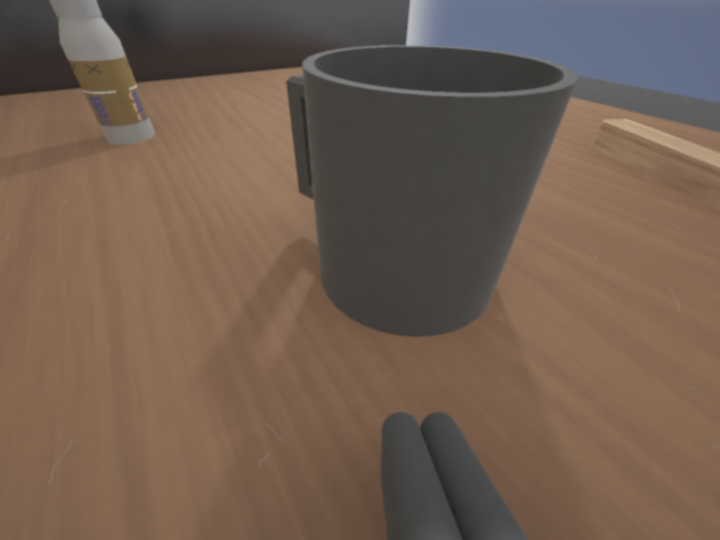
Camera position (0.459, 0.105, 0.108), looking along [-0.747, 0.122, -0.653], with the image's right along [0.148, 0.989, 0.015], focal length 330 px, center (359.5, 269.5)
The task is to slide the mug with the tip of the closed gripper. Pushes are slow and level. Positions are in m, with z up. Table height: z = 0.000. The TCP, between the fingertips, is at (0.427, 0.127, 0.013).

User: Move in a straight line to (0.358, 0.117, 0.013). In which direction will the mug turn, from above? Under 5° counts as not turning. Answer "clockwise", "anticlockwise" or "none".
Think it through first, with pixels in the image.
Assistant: The push goes from (417, 452) to (349, 284).
In the image, it goes mostly up.
The center of mass is at (403, 198). Projected to the push's height, it's at (398, 243).
The push's line passes left of the center of mass.
Pushing up, left of the center of mass, turns it clockwise.
Answer: clockwise

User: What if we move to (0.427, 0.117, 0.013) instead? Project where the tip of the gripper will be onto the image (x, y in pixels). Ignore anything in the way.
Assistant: (379, 458)
